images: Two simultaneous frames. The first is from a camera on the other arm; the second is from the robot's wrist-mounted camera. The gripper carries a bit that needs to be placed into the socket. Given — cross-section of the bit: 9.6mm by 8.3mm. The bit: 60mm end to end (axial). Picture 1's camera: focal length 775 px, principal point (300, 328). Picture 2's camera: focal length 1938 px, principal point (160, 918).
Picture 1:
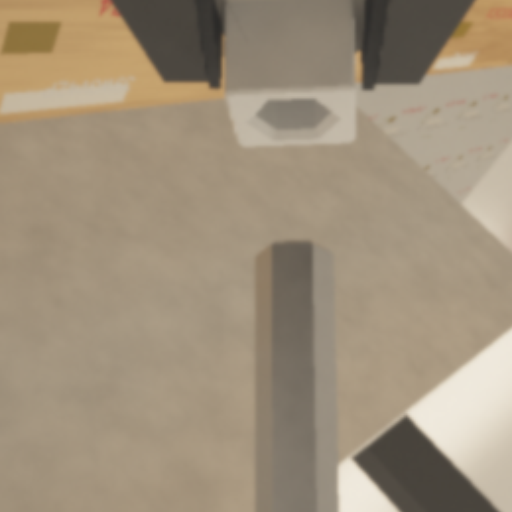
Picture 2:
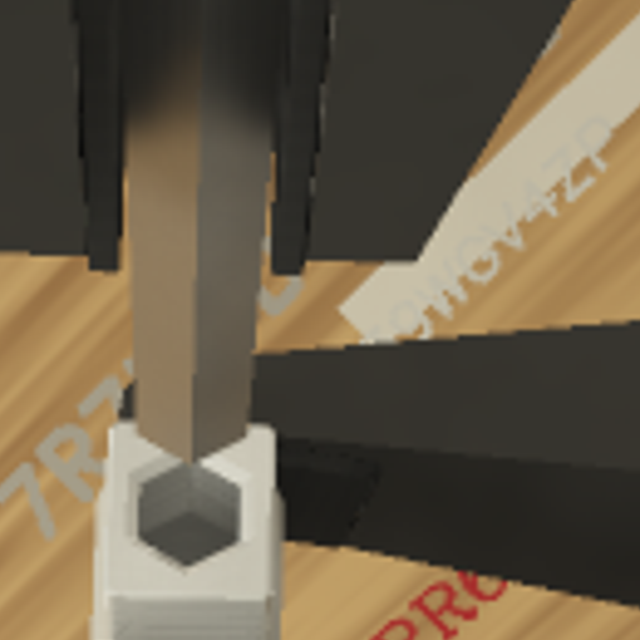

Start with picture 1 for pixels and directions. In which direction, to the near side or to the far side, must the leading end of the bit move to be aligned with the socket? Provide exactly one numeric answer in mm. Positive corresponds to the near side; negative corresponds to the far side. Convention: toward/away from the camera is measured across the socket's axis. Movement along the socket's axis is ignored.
0.0
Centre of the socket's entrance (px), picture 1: (293, 120)
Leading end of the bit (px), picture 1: (294, 250)
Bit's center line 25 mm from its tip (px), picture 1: (296, 456)
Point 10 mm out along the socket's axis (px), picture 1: (293, 193)
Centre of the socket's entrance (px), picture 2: (189, 507)
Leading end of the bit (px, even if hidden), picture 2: (192, 410)
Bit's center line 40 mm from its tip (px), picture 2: (201, 70)
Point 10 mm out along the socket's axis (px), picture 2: (190, 454)
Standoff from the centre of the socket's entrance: 17.5 mm
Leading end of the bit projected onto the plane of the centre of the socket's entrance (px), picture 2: (189, 508)
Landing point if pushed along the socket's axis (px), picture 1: (293, 120)
